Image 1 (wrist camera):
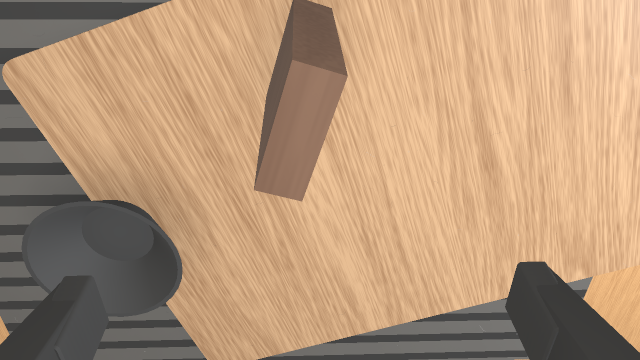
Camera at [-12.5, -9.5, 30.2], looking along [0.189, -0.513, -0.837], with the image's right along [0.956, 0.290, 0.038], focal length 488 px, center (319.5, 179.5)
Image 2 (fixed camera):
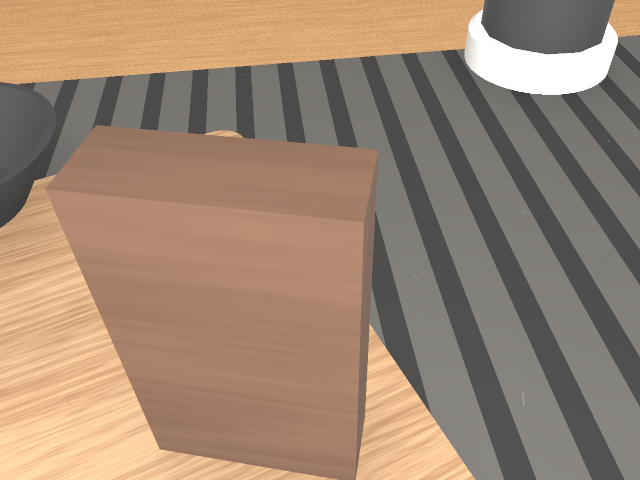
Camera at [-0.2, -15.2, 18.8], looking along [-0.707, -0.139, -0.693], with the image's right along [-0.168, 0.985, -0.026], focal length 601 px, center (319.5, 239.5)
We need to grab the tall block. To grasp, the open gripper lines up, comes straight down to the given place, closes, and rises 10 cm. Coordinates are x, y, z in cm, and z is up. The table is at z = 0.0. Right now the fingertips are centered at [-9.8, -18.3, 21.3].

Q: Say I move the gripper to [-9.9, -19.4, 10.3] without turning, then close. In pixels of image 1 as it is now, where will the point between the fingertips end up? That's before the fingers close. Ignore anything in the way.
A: [295, 129]

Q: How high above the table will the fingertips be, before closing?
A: 10.3 cm

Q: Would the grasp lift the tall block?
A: Yes.

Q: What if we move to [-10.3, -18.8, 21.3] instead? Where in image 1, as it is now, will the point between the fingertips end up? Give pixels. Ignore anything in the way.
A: [283, 302]

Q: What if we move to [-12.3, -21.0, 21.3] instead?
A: [193, 344]

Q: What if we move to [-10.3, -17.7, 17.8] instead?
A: [295, 190]

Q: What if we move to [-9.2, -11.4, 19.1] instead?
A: [416, 8]
